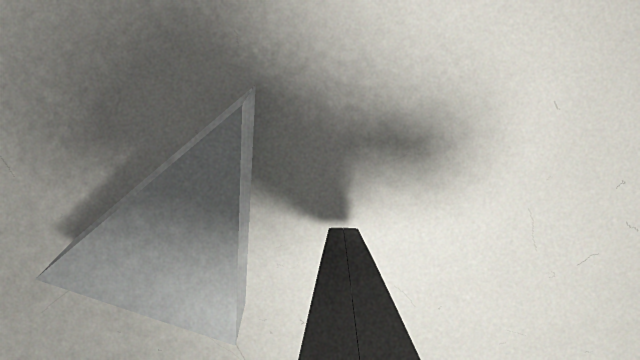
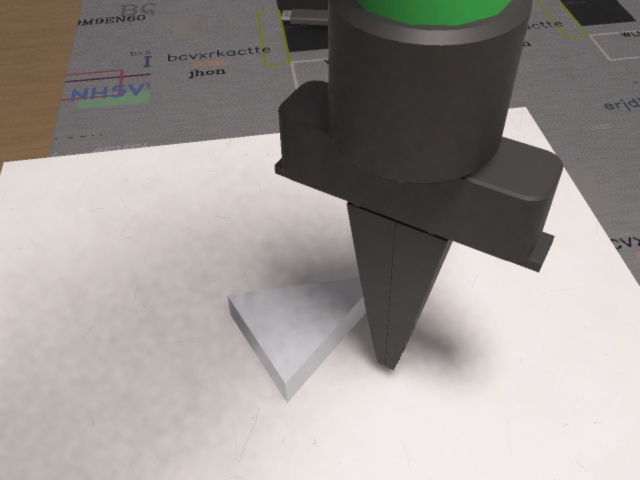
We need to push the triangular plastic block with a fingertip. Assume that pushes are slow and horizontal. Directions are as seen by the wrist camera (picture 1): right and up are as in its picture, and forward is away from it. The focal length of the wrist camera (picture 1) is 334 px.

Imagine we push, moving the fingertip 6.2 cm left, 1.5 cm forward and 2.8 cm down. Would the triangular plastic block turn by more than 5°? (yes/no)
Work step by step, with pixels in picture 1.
The push goes from (342, 234) to (184, 297).
In picture 1, it goes mostly left.
The center of mass is at (179, 240).
The push's line passes below the center of mass.
Pushing left, below the center of mass, turns it clockwise.
Answer: yes

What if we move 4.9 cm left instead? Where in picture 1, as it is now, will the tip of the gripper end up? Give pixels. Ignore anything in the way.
(203, 234)

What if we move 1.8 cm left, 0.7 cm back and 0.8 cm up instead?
(290, 212)
